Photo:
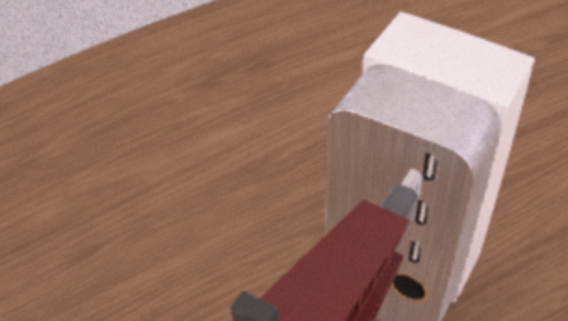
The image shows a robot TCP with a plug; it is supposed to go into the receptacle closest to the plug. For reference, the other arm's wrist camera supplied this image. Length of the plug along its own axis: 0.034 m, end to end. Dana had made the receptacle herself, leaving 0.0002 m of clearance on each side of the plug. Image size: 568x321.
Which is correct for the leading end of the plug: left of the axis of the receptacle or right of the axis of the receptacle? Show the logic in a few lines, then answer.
Tip at (415, 182), receptacle at (429, 168)
Gap along the axis ≈ 9.2 mm
Pushed straight in, it lands at (425, 166)
Its miss has a component of 4.2 px left
Scale that way ≈ 2.75 px/mm
Offset = 4.2 / 2.75 = 1.5 mm
Answer: Left
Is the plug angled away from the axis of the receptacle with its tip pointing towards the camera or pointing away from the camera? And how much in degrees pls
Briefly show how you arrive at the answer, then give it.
If it were straight, the plug would be seen about 50° from end-on
It's seen about 53° from end-on
Its back end leans 53 - 50 = 3° away from the camera, so its tip points towards the camera
Answer: Towards, 3 degrees
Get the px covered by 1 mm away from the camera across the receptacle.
1.8
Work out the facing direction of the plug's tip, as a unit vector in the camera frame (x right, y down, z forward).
[0.48, -0.76, 0.44]
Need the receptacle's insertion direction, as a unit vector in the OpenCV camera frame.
[0.48, -0.74, 0.48]
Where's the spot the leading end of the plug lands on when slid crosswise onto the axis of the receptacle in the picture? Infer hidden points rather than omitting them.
(419, 184)
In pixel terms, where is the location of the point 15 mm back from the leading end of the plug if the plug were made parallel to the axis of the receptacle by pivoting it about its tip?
(398, 210)
